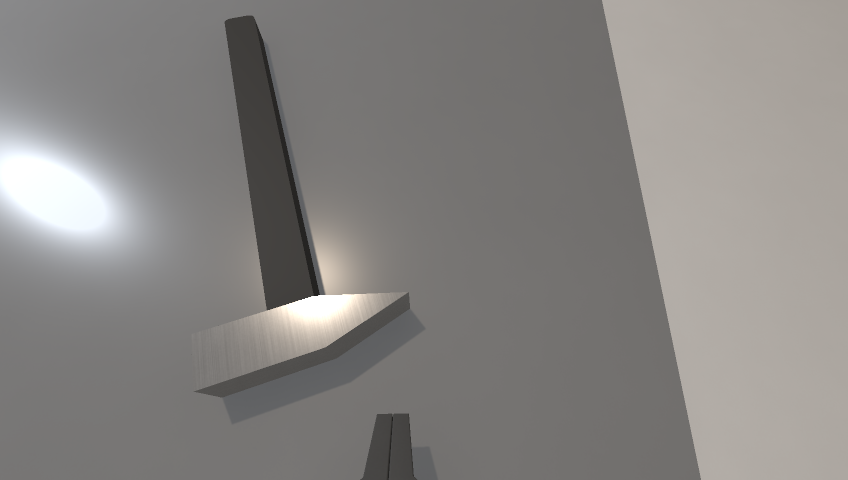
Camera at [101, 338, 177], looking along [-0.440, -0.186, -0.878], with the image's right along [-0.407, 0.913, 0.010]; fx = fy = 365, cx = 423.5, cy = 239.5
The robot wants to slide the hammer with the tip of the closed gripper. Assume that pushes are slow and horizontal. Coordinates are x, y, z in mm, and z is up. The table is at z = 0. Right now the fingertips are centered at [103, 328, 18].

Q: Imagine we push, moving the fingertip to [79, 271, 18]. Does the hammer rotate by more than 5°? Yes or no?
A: No

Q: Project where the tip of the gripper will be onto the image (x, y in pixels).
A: [303, 317]
